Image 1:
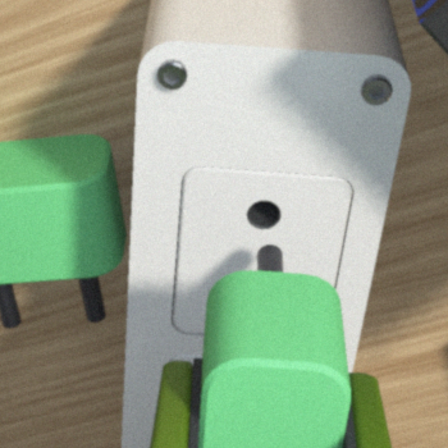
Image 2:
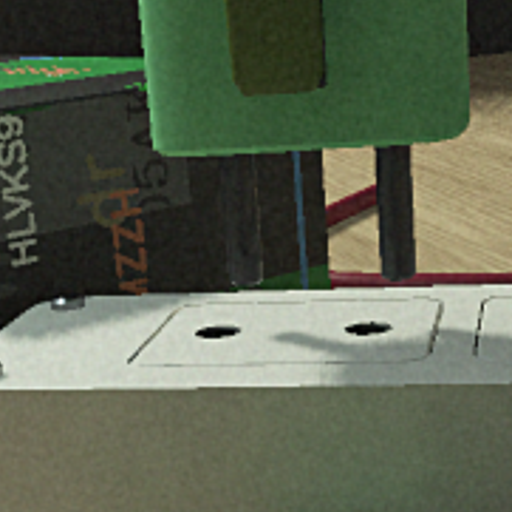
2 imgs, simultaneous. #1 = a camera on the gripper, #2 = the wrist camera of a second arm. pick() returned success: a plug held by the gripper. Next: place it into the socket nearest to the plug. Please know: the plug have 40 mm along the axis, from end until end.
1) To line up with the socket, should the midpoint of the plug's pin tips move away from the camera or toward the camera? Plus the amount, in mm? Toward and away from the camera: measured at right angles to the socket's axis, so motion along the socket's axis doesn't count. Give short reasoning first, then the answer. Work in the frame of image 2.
Image 2: tip at (321, 280), socket at (292, 330)
Image 1: tip at (264, 298), socket at (257, 260)
Let g be the gap along the axis, d the offset away from image 2's camera, and s the offset to the right in image 2
s ≈ 4.1 mm
In image 2 it looks 5.8 mm out along the axis: 0.96 g + 0.26 d = 5.8
In image 1 it looks 1.1 mm across the axis (right is positive): 1.0 d + 0.06 s = 1.1
Solving: g = 5.8 mm, d = 0.9 mm
Answer: 0.9 mm toward
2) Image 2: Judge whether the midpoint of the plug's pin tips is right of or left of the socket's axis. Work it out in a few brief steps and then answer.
Tip at (321, 280), socket at (292, 330)
Gap along the axis ≈ 5.8 mm
Pushed straight in, it lands at (324, 326)
Its miss has a component of 32.7 px right
Scale that way ≈ 8.02 px/mm
Offset = 32.7 / 8.02 = 4.1 mm
Answer: right
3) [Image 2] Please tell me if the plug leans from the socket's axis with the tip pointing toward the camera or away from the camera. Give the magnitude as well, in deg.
0 degrees
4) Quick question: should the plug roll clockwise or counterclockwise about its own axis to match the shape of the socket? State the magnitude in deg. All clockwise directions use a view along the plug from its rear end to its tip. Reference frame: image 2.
1 degree clockwise
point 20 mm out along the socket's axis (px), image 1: (258, 330)
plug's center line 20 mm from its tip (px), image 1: (266, 372)
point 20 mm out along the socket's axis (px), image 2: (280, 169)
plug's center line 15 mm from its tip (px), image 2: (314, 159)
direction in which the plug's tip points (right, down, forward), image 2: [0.08, 0.96, 0.28]
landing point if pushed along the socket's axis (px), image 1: (264, 278)
